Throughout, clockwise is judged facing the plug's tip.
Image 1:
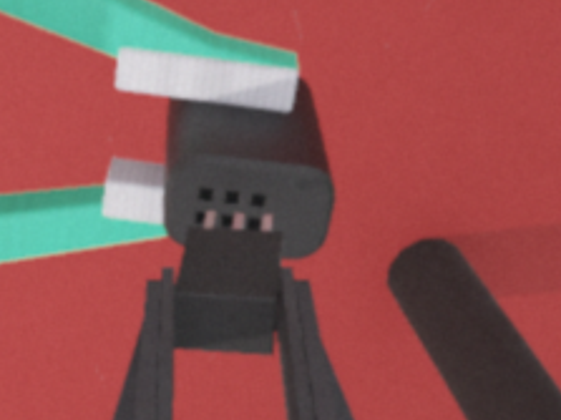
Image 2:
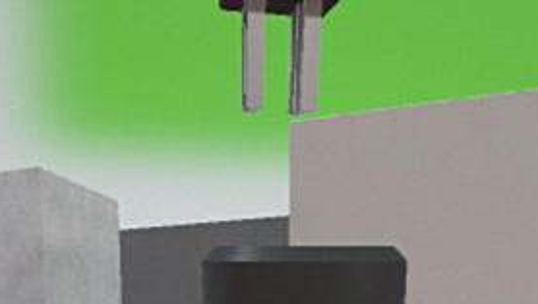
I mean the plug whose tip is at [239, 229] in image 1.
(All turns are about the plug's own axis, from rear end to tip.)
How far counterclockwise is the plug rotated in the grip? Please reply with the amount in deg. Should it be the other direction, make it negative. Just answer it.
-0.1
